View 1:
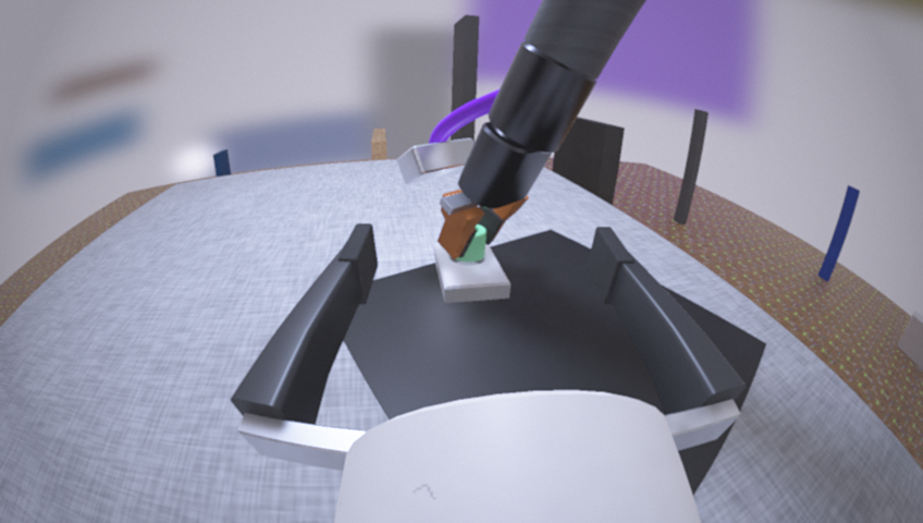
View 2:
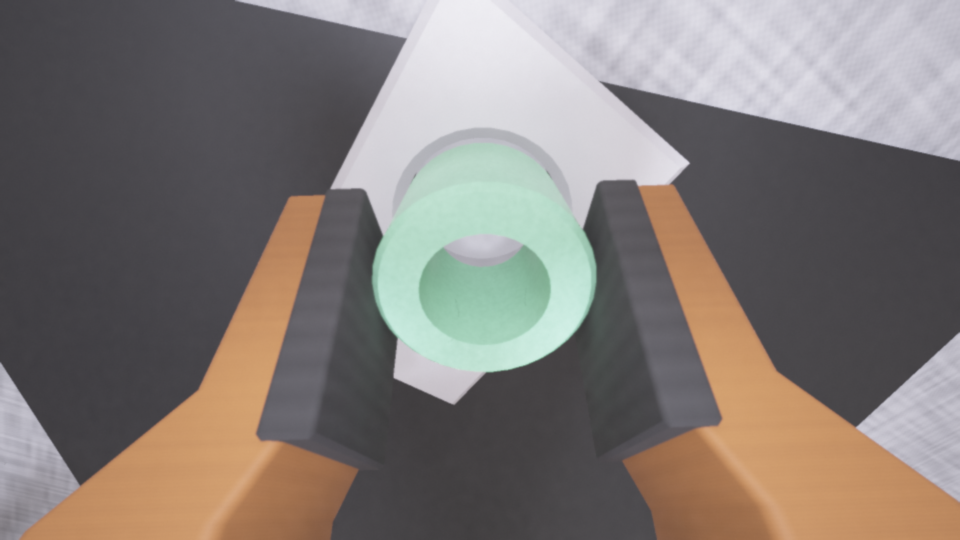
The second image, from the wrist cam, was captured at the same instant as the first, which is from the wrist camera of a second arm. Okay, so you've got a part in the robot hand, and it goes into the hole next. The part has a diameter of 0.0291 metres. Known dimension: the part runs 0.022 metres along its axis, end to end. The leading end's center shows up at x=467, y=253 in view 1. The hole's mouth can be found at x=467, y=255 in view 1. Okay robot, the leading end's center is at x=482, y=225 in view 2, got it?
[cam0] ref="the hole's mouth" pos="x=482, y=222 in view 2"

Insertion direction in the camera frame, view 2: [-0.02, -0.51, 0.86]
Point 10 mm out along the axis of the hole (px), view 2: x=483, y=246
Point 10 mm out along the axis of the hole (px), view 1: x=468, y=245
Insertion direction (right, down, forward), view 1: [-0.03, 0.89, 0.46]
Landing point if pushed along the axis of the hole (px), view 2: x=482, y=221
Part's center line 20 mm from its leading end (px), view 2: x=484, y=284
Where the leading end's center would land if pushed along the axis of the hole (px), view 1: x=467, y=255
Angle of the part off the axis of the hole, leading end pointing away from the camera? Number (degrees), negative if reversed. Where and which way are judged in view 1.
0
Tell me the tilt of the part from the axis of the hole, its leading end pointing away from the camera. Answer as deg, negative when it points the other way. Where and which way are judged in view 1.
0
